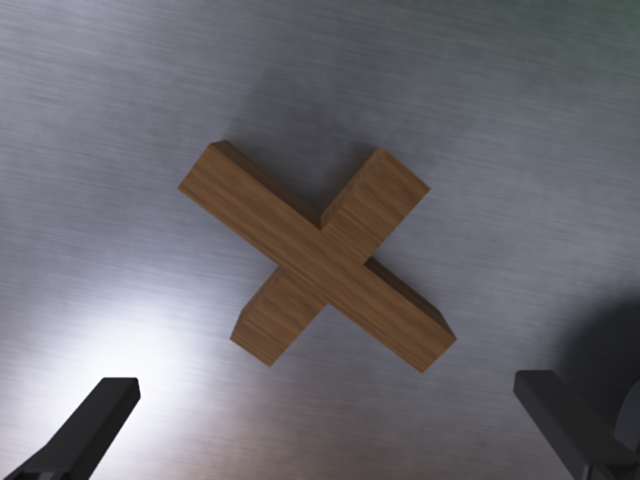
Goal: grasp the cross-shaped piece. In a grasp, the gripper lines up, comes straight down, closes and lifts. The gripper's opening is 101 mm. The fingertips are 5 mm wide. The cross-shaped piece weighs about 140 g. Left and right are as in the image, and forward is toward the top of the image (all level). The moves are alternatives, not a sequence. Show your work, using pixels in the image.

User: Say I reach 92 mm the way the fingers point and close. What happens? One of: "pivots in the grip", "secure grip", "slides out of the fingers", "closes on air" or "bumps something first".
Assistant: Open fingertips: [220, 268] and [428, 265]
Their height above the table: 37 mm
Way in: clear.
Between the pads: nothing. They close 4 mm short of it.
Answer: closes on air

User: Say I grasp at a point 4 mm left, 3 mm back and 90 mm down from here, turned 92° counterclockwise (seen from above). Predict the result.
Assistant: Open fingertips: [308, 168] and [322, 365]
Their height above the table: 40 mm
Way in: clear.
Between the pads: nothing. They close 6 mm short of it.
Answer: The fingers miss it, and close on air.

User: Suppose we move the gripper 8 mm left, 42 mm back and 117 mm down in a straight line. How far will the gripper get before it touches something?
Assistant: Path of the gripper's tip: [326, 384] to [310, 320]
Height above the table: 129 mm to 12 mm
After 103 mm, a finger hits the cross-shaped piece at [411, 331].
Answer: About 103 mm

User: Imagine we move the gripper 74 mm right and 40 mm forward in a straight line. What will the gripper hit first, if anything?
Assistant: Path of the gripper's tip: [326, 384] to [632, 244]
Height above the table: 129 mm to 129 mm
Nothing is in the way.
Answer: Nothing
